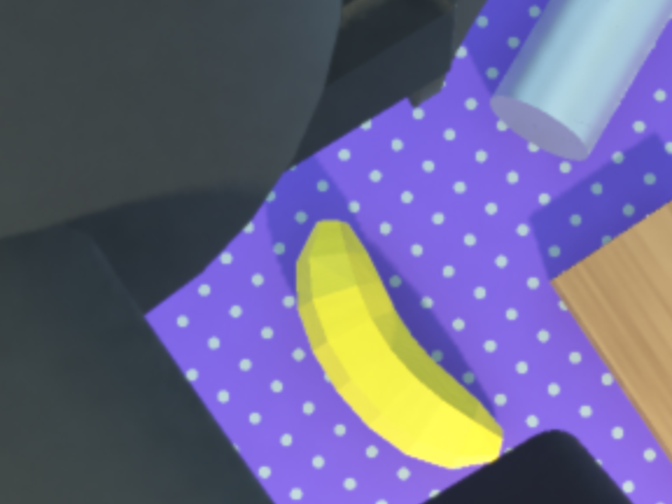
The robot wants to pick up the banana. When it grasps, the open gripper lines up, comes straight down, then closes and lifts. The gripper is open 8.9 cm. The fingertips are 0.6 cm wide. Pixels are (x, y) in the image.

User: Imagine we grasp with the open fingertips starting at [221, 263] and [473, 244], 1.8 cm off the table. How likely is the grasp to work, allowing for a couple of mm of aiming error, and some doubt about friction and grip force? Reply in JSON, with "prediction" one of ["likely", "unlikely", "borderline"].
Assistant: {"prediction": "borderline"}
